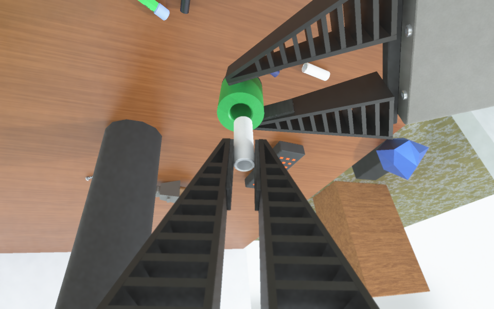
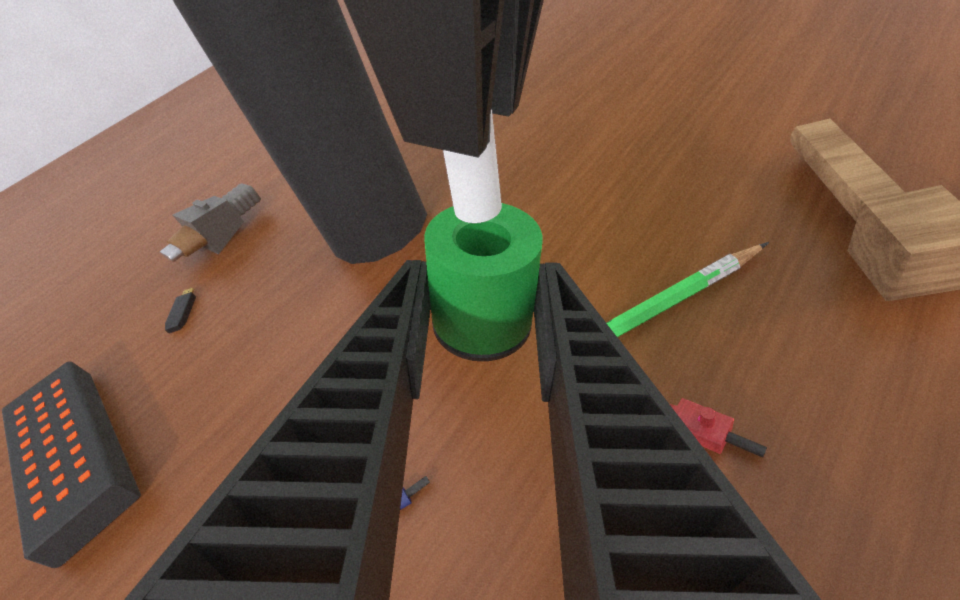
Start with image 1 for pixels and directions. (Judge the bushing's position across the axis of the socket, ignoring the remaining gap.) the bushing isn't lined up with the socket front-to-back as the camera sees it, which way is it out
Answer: back, away from the camera
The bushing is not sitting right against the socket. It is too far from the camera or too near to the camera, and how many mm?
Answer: Too far from the camera, by 0.7 mm.
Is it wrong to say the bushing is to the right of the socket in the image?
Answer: No
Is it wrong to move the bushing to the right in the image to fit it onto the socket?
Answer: Yes
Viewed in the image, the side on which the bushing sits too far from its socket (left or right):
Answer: Right
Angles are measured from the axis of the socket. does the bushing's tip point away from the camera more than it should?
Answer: no
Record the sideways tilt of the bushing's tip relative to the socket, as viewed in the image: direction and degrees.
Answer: Left, 3°
